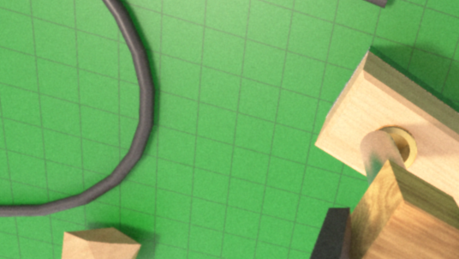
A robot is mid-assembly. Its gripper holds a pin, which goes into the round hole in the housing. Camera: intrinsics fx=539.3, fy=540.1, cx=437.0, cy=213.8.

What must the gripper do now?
Swing the pin's tail end 9° left, pivoting on its tip. Move the pin 5.4 mm right and 1.9 mm away from the camera. Then push it straight in.
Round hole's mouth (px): (392, 150)
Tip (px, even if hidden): (377, 146)
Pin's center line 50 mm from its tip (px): (398, 205)
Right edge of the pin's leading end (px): (389, 146)
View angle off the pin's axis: 20°
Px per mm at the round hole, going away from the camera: 2.6
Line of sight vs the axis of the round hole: 20°
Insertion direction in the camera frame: [-0.06, -0.45, 0.89]
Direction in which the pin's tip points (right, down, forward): [-0.21, -0.44, 0.87]
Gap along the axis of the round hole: 2.2 mm
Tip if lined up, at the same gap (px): (391, 152)
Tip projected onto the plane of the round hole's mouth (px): (377, 144)
